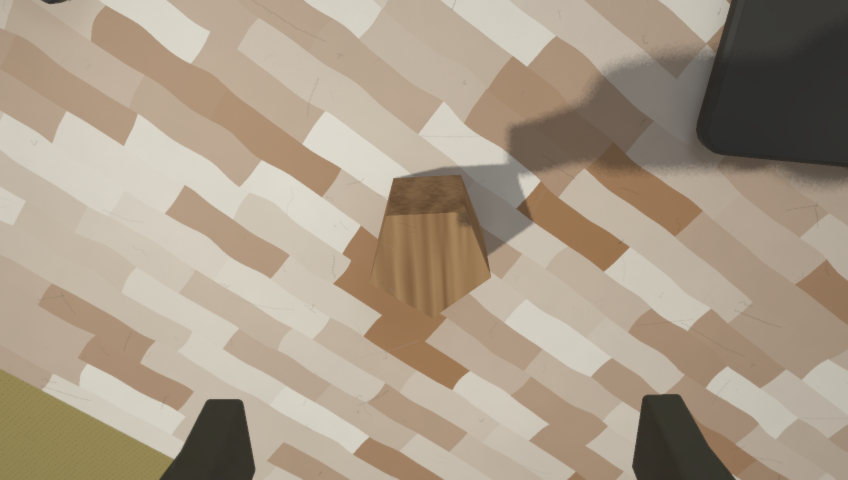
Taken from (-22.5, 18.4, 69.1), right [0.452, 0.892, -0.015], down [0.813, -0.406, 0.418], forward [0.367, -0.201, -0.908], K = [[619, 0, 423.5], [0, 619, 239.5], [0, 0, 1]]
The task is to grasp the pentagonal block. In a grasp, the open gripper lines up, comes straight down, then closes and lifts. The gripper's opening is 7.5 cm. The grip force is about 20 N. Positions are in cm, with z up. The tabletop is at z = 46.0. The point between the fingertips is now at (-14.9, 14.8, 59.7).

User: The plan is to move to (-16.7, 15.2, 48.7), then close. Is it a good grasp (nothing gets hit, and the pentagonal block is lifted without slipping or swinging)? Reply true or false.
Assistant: false

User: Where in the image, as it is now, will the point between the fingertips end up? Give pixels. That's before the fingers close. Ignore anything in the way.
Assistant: (426, 167)

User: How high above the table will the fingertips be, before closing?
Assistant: 2.7 cm

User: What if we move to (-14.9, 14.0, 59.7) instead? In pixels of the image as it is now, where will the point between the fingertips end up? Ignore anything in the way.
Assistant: (407, 446)

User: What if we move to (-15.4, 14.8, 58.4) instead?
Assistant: (431, 373)

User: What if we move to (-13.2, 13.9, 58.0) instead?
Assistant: (441, 443)

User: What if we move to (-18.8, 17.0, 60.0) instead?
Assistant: (455, 226)

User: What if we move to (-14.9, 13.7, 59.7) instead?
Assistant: (391, 453)
